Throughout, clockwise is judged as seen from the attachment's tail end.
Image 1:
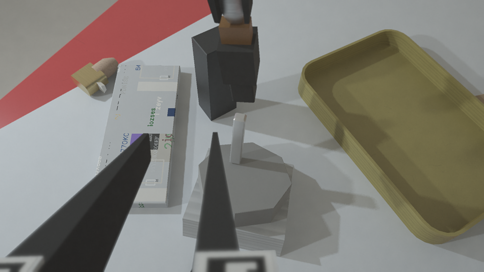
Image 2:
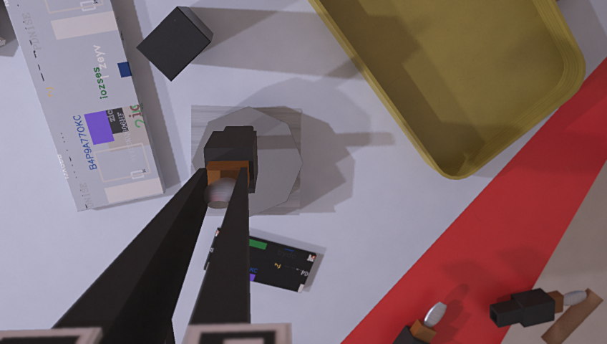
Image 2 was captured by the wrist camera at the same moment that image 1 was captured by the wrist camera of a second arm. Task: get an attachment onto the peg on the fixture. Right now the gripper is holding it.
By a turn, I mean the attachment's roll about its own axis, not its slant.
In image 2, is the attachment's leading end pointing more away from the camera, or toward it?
away
